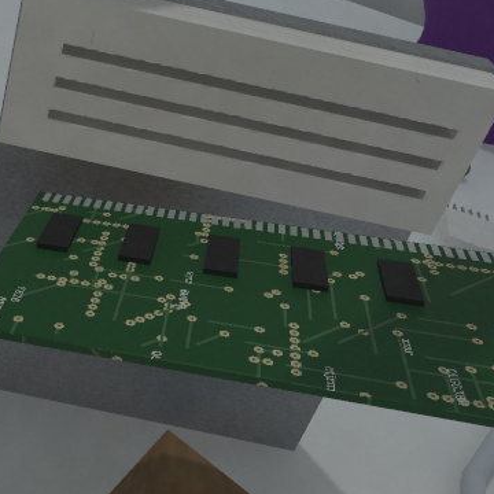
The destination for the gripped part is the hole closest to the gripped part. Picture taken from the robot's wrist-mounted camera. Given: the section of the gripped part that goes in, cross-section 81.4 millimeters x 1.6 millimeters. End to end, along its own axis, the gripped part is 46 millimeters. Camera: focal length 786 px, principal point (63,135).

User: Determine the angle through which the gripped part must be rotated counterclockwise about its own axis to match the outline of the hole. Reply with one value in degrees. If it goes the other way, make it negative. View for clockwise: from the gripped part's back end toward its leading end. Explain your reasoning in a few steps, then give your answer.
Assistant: Across its leading end, its midline runs from (49,195) to (478,254)
Matched to the hole, that would run from (53,162) to (465,289)
So it's rolled about 11° counterclockwise
Answer: -11
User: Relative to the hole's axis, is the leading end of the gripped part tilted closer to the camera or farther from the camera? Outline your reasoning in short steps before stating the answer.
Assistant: If it were straight, the gripped part would be seen about 37° from end-on
It's seen about 27° from end-on
Its back end leans 37 - 27 = 10° closer to the camera, so its leading end points farther from the camera
Answer: Farther
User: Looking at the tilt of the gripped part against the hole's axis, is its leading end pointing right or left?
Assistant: Right
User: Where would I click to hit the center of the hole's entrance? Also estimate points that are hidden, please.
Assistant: (237,155)
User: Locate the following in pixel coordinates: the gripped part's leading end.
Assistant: (251,223)
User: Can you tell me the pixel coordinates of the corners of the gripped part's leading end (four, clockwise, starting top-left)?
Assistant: (49,192), (479,250), (477,258), (49,199)
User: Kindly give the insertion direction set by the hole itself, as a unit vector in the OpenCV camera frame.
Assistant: [0.09, -0.50, 0.86]
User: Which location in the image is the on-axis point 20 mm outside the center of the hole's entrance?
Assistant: (248,210)
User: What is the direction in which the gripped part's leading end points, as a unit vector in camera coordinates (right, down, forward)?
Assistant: [0.24, -0.35, 0.91]
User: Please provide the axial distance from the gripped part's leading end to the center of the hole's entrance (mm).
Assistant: 24.2 mm
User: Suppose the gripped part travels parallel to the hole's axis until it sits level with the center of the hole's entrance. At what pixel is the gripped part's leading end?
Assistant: (238,155)
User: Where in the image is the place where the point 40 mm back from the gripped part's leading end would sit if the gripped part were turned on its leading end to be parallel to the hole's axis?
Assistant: (285,391)
